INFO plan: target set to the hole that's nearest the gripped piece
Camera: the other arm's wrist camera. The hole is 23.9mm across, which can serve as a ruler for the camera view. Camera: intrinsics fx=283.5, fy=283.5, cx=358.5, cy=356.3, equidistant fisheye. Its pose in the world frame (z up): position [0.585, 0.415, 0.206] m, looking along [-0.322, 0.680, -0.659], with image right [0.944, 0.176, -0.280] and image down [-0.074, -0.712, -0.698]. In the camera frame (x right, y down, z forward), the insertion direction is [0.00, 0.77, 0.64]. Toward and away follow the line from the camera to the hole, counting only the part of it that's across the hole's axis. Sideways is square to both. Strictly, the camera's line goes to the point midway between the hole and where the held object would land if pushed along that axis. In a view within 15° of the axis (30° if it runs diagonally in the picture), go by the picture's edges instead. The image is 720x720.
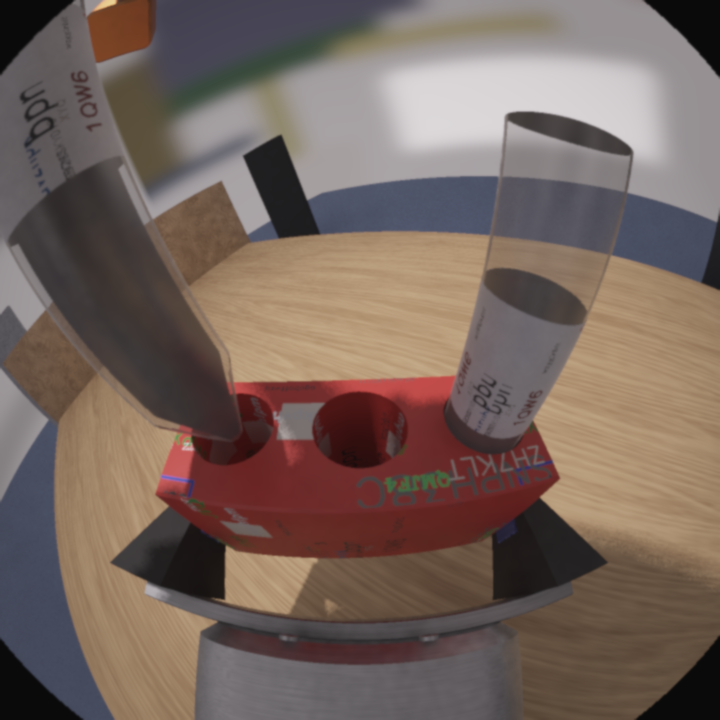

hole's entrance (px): [230, 426]

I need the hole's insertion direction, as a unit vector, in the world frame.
[-0.26, -0.11, -0.96]

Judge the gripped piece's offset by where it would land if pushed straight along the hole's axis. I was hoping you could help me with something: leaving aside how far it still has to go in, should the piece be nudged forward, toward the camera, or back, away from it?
back

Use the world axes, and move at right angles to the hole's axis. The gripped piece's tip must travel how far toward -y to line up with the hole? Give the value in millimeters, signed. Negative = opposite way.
-2.5
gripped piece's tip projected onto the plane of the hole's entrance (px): [234, 435]

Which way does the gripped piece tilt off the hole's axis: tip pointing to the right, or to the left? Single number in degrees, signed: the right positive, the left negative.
13

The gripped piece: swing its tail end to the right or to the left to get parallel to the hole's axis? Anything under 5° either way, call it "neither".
right
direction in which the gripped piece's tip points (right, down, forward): [0.19, 0.68, 0.71]
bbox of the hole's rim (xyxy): [191, 393, 274, 465]

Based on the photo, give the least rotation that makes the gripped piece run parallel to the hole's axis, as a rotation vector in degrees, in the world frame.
[-8, 10, 1]
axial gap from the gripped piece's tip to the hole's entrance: 1.5 mm
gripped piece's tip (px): [233, 432]
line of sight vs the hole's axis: 43°
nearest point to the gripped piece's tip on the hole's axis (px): [229, 422]
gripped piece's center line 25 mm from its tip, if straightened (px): [195, 354]

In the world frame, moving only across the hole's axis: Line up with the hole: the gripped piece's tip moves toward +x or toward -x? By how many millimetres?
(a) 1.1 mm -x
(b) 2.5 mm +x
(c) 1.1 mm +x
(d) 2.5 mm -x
d
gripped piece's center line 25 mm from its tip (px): [171, 366]
